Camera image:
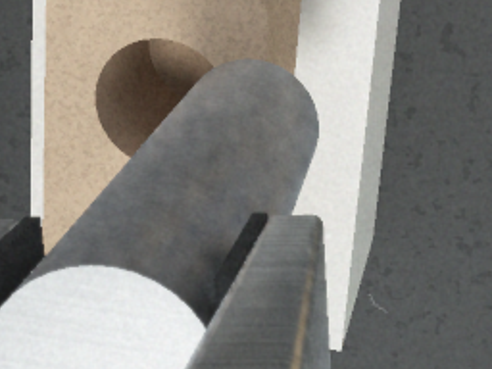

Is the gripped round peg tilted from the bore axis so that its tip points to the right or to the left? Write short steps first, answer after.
Tip at [250, 126]
50 mm back along its center line: [195, 220]
If it were straight, that would be at [171, 259]
The difference has a component of 25.2 px to the right
At about 7.91 px/mm, that's 25.2 / 7.91 = 3.2 mm
Its rear end leans asin(3.2 / 50) = 4° that way, so its tip points to the left
Answer: Left
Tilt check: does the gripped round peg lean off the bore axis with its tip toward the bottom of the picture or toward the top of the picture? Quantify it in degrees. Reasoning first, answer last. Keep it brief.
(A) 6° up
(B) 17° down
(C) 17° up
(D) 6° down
Tip at [250, 126]
50 mm back along its center line: [195, 220]
If it were straight, that would be at [171, 259]
The difference has a component of 38.7 px toward the top of the picture
At about 7.38 px/mm, that's 38.7 / 7.38 = 5.2 mm
Its rear end leans asin(5.2 / 50) = 6° that way, so its tip points toward the bottom of the picture
Answer: D
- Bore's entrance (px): [162, 105]
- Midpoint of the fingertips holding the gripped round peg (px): [153, 291]
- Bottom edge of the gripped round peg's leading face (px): [252, 193]
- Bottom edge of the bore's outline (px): [166, 168]
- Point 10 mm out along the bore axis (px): [146, 124]
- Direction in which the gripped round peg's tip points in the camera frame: [0.04, -0.27, 0.96]
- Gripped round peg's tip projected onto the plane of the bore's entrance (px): [260, 110]
